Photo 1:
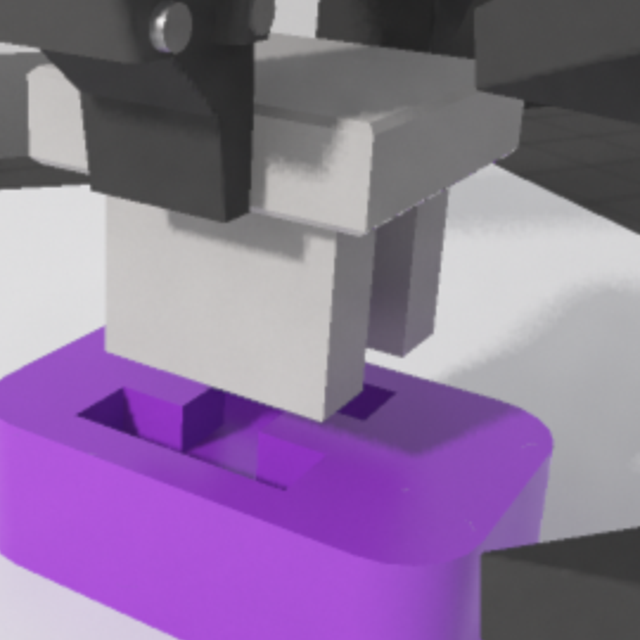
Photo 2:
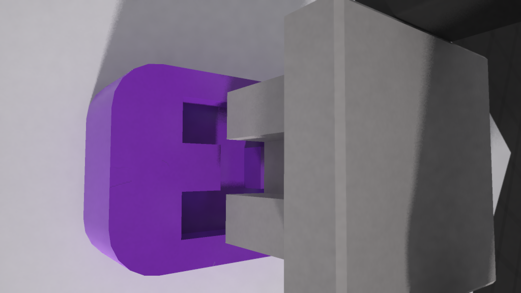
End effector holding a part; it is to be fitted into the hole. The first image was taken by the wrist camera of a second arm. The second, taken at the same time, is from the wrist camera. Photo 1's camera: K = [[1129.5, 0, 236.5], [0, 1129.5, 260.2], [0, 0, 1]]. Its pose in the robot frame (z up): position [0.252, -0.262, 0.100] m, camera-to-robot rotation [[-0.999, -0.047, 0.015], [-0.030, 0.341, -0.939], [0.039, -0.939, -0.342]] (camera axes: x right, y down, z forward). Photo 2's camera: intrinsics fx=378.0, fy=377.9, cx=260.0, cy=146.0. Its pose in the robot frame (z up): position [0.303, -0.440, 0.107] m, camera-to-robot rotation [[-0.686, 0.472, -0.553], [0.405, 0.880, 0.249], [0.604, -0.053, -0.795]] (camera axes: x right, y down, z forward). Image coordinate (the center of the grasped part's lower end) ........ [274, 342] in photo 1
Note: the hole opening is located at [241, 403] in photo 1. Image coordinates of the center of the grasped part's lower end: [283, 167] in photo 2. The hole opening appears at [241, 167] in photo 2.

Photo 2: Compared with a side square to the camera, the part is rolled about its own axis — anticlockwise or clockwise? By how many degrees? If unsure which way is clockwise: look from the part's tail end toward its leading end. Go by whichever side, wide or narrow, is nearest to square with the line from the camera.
1° clockwise
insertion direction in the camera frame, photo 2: [-0.60, 0.05, 0.80]
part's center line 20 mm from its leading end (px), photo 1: [282, 207]
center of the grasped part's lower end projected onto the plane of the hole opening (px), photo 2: [256, 168]
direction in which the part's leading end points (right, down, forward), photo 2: [-0.60, 0.05, 0.80]
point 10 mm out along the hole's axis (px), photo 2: [264, 167]
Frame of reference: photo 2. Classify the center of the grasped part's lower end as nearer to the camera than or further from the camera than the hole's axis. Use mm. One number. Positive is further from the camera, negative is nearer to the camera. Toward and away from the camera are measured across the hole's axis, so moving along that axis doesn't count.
5.1
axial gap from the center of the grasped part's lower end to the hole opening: 11.4 mm
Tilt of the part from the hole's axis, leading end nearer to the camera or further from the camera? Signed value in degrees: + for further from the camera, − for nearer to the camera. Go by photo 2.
0
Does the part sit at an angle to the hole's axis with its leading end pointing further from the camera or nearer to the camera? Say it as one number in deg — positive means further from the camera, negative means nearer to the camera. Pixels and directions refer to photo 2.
0
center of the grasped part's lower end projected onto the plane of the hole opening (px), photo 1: [270, 413]
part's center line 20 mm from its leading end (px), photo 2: [345, 166]
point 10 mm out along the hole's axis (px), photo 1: [244, 341]
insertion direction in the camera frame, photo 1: [-0.04, 0.94, 0.34]
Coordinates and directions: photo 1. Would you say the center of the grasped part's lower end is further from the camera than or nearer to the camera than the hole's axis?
nearer
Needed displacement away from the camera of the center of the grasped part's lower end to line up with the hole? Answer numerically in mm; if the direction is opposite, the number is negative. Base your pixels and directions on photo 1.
2.6
